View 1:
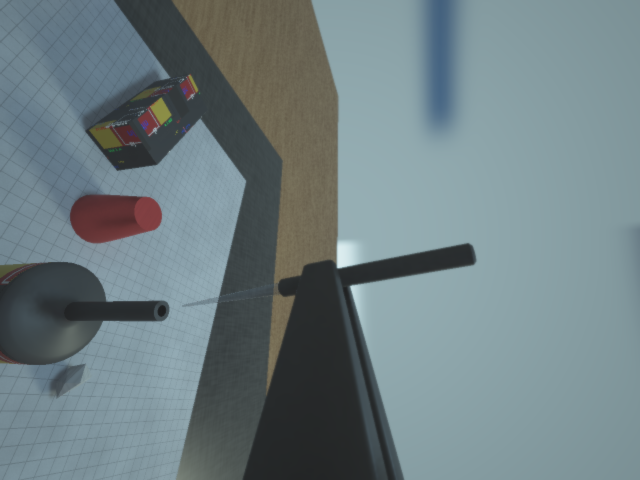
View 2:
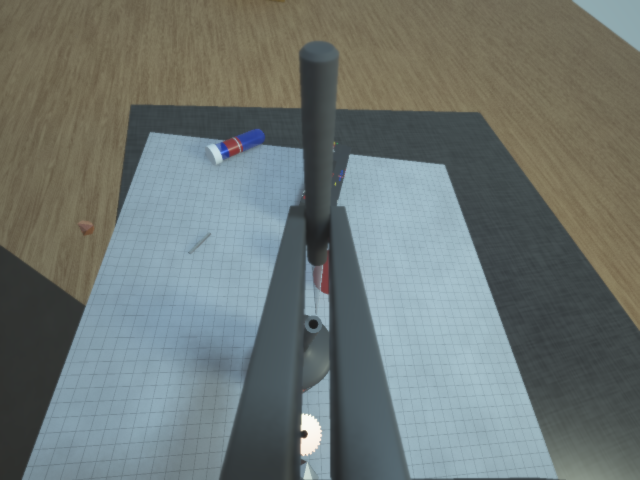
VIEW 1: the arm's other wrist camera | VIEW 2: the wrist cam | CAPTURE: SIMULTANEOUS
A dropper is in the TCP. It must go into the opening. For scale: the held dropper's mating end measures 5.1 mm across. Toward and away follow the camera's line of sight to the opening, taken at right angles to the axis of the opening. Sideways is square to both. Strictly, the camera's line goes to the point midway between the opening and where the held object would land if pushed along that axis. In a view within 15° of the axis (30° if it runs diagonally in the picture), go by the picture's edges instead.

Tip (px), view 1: [182, 306]
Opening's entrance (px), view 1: [161, 310]
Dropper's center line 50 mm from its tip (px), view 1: [271, 289]
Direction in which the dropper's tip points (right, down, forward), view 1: [-0.92, 0.21, 0.34]
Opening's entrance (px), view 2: [313, 324]
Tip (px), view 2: [316, 314]
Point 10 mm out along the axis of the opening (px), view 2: [316, 318]
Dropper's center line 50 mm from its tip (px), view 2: [317, 265]
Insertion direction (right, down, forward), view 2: [-0.19, 0.52, 0.83]
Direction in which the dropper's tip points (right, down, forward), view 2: [-0.02, 0.60, 0.80]
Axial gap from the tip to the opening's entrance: 0.0109 m
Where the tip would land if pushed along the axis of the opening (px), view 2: [313, 320]
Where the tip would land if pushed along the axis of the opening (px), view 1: [163, 306]
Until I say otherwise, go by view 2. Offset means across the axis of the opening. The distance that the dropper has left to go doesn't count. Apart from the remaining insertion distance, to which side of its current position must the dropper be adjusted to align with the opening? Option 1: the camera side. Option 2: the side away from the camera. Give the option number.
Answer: 1
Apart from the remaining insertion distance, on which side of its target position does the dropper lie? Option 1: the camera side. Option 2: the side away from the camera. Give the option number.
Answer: 2
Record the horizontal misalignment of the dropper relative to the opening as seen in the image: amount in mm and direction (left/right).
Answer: 1.1 mm left
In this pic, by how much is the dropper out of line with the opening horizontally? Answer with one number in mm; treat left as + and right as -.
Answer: +1.1 mm
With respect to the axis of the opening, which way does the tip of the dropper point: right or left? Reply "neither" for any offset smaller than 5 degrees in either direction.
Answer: Right
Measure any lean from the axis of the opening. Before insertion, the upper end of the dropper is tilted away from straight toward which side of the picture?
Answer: Left
